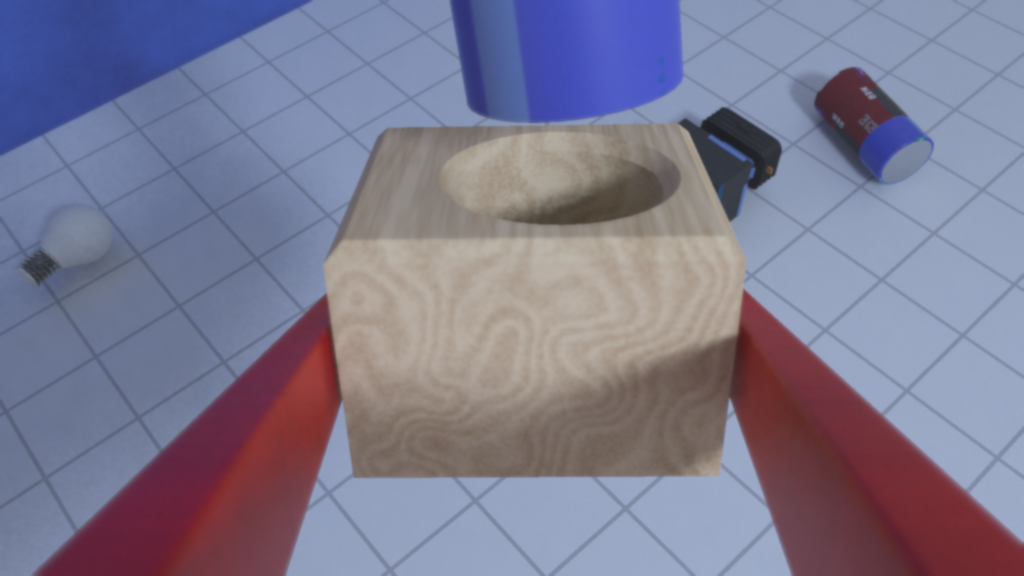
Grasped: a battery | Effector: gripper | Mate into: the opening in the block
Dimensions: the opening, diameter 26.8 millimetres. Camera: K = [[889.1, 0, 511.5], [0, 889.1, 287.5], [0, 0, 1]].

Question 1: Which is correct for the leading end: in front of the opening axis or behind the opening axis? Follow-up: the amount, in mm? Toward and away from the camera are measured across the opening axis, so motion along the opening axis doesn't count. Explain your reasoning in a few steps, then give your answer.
Leading end at [574, 89], opening at [559, 173]
Gap along the axis ≈ 11.3 mm
Pushed straight in, it lands at [572, 176]
Its miss has a component of 3.8 px toward the viewer
Scale that way ≈ 3.02 px/mm
Offset = 3.8 / 3.02 = 1.3 mm
=> in front, 1.3 mm
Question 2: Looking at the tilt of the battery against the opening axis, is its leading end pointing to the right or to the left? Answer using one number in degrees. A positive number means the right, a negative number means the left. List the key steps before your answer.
Leading end at [574, 89]
10 mm back along its center line: [564, 4]
If it were straight, that would be at [575, 4]
The difference has a component of 10.7 px to the left
At about 8.71 px/mm, that's 10.7 / 8.71 = 1.2 mm
Its tail end leans asin(1.2 / 10) = 7° that way, so its leading end points to the right
=> +7
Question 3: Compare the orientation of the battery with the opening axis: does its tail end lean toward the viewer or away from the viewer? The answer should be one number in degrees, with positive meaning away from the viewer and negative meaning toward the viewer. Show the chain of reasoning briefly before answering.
If it were straight, the battery would be seen about 73° from end-on
It's seen about 75° from end-on
Its tail end leans 75 - 73 = 2° away from the viewer, so its leading end points toward the viewer
=> +2
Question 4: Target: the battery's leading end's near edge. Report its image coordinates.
[574, 122]
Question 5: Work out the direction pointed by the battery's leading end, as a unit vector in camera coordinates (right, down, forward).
[0.14, 0.88, 0.46]
